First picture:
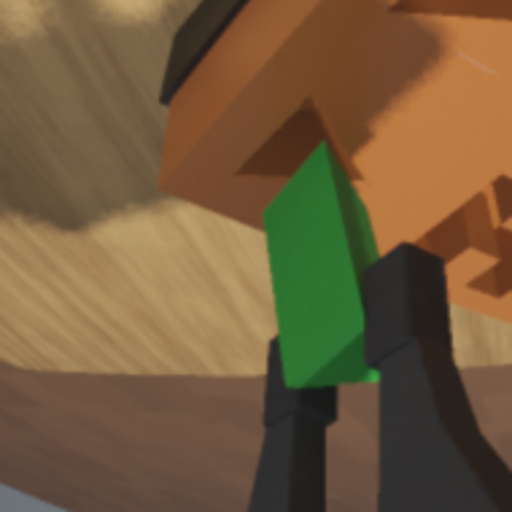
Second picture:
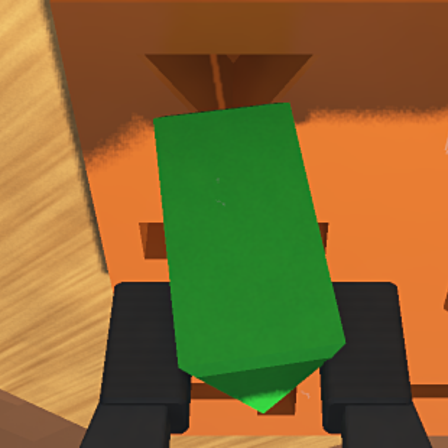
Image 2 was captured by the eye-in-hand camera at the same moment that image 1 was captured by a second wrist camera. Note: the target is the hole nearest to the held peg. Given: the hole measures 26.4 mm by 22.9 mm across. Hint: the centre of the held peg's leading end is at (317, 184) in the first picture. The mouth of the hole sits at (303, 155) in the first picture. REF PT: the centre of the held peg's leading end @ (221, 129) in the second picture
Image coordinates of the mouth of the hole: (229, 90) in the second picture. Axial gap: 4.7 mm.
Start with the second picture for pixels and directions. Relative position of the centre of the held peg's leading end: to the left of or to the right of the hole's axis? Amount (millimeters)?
1.1 mm left

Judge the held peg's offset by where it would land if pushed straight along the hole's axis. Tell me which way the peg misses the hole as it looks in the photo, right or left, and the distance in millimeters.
Left, 1.1 millimeters

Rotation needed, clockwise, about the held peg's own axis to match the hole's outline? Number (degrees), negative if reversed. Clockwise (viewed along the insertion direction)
0

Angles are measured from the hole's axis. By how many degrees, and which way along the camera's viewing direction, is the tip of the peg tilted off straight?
2° toward the camera

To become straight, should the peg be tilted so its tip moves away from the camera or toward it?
It should be tilted so its tip moves away from the camera.

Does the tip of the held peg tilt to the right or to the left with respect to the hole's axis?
left

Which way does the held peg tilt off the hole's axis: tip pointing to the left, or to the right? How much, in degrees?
9° left

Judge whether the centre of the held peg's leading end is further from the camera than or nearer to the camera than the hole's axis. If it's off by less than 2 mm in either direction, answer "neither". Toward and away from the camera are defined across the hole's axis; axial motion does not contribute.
further

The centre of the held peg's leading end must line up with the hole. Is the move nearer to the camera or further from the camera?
nearer
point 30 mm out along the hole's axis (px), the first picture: (305, 284)
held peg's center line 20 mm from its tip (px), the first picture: (333, 261)
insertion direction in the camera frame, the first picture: [-0.05, -0.70, 0.71]
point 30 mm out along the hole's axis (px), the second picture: (225, 250)
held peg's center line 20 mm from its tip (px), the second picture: (239, 235)
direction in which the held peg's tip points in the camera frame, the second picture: [-0.15, -0.73, 0.66]
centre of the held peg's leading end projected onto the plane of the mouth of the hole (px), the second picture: (222, 107)
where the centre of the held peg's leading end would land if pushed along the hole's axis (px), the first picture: (316, 166)
